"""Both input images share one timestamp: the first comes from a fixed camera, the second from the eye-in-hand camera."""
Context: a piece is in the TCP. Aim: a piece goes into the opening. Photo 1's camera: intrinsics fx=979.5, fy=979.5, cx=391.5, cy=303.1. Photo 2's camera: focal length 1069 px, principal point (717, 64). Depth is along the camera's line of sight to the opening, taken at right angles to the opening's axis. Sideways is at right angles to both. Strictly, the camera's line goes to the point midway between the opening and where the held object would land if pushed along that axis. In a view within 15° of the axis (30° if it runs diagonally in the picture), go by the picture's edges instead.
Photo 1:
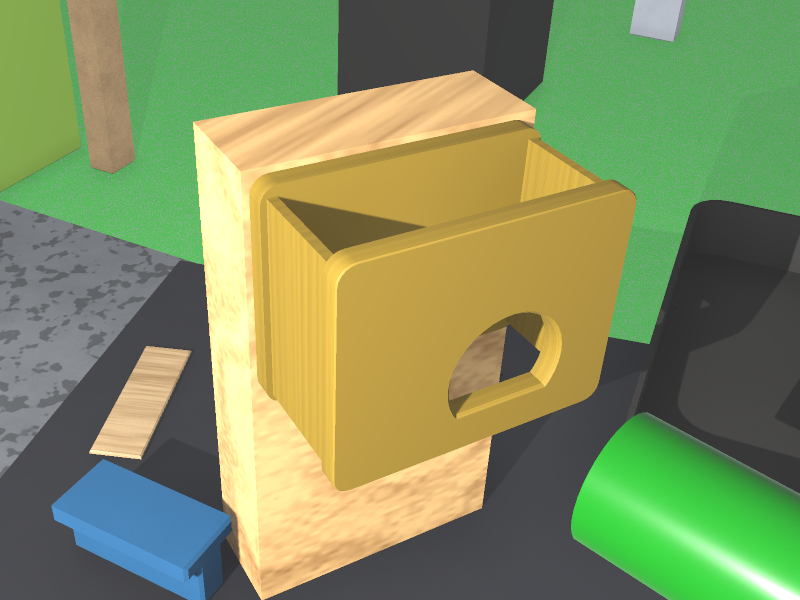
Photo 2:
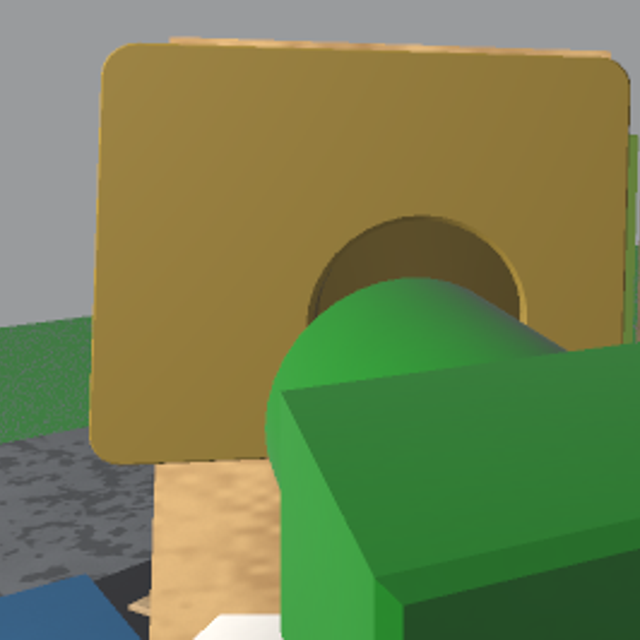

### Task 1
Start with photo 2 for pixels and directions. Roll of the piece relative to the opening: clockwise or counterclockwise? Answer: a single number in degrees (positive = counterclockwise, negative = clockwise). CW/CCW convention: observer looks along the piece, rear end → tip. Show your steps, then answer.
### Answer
Across its tip, its midline runs from (265, 427) to (526, 388)
Matched to the opening, that would run from (265, 423) to (526, 391)
So it's rolled about 2° counterclockwise
Final answer: 2
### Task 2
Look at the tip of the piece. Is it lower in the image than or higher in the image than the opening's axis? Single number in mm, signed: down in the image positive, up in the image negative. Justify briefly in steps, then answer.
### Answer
Tip at (403, 406), opening at (419, 321)
Gap along the axis ≈ 45.5 mm
Pushed straight in, it lands at (420, 329)
Its miss has a component of 8.0 px down in the image
Scale that way ≈ 5.49 px/mm
Offset = 8.0 / 5.49 = 1.5 mm
Final answer: 1.5
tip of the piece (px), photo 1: (614, 477)
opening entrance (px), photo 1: (506, 371)
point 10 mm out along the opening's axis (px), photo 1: (527, 391)
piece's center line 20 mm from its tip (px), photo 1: (686, 520)
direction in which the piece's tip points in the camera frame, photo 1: [-0.73, -0.40, 0.55]
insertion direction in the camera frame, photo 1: [-0.50, -0.51, 0.70]
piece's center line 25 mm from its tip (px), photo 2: (451, 463)
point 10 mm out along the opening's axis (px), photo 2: (416, 335)
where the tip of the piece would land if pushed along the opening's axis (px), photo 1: (506, 374)
